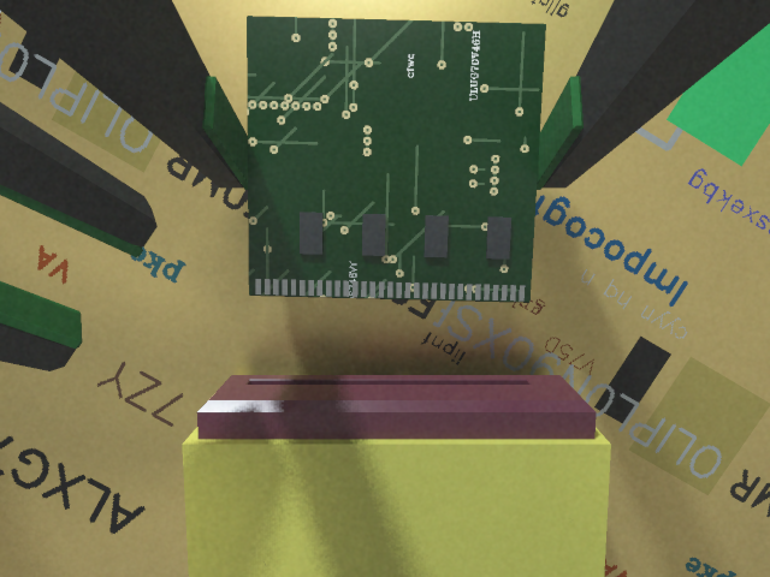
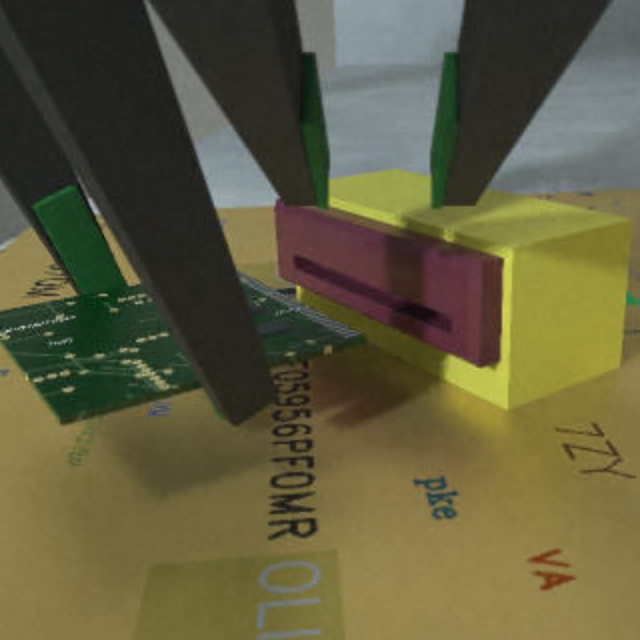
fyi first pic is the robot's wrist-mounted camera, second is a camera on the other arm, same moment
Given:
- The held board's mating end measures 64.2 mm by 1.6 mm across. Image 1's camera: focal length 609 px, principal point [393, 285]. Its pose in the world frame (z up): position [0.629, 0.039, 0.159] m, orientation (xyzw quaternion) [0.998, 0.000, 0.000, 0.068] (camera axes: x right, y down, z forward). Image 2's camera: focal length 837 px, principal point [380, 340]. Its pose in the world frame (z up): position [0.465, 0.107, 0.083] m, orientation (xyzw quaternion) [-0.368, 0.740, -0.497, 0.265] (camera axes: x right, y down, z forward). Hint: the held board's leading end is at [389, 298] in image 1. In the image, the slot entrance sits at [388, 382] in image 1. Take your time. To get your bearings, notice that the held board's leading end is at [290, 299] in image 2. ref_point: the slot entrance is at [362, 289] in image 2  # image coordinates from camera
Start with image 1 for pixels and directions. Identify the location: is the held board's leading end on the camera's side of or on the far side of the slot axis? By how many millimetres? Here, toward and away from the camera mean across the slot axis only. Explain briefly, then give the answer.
Image 1: leading end at [389, 298], slot at [388, 382]
Image 2: leading end at [290, 299], slot at [362, 289]
Let g be the gap along the axis, d the offset away from image 1's camera, and s the offset to the right in image 1
s ≈ 0.3 mm
In image 1 it looks 18.9 mm out along the axis: 0.96 g + 0.29 d = 18.9
In image 2 it looks -1.8 mm across the axis (down is positive): 0.93 d - 0.36 s = -1.8
Solving: g = 20.2 mm, d = -1.8 mm
Answer: camera's side, 1.8 mm
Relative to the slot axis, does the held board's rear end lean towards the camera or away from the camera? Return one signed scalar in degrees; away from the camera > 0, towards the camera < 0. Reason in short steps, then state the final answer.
If it were straight, the held board would be seen about 81° from end-on
It's seen about 81° from end-on
Its rear end leans 81 - 81 = 0°
Answer: 0
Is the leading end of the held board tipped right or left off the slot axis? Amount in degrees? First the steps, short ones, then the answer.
Leading end at [389, 298]
50 mm back along its center line: [395, 72]
If it were straight, that would be at [389, 72]
The difference has a component of 5.8 px right
At about 4.59 px/mm, that's 5.8 / 4.59 = 1.3 mm
Its rear end leans asin(1.3 / 50) = 1° that way, so its leading end points left
Answer: left, 1°
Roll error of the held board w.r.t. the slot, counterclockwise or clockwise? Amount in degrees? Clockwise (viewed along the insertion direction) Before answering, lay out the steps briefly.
Across its leading end, its midline runs from [254, 295] to [524, 302]
Matched to the slot, that would run from [254, 295] to [524, 302]
So it's rolled about 0°
Answer: 0°
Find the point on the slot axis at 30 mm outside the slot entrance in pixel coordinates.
[388, 255]
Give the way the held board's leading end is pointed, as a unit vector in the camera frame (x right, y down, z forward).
[-0.03, 0.99, 0.14]
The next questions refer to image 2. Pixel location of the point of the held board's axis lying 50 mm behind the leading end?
[71, 349]
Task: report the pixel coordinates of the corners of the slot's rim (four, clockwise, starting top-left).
[293, 254], [451, 317], [450, 334], [294, 268]
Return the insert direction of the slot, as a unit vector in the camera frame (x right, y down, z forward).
[0.81, -0.23, 0.54]
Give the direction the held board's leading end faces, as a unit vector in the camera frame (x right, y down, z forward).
[0.82, -0.22, 0.52]
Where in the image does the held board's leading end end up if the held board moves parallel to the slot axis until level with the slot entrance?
[361, 282]
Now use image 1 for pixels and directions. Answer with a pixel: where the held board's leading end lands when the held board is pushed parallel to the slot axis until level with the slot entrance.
[389, 384]
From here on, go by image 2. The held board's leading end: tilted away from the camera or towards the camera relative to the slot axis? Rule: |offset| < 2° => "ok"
ok
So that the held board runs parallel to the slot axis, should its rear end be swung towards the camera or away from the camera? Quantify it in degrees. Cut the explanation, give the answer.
towards, 1°
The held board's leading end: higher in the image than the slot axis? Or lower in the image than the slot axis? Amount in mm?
higher, 1.8 mm
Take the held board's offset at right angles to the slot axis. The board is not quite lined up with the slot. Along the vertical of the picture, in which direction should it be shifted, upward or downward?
Downward
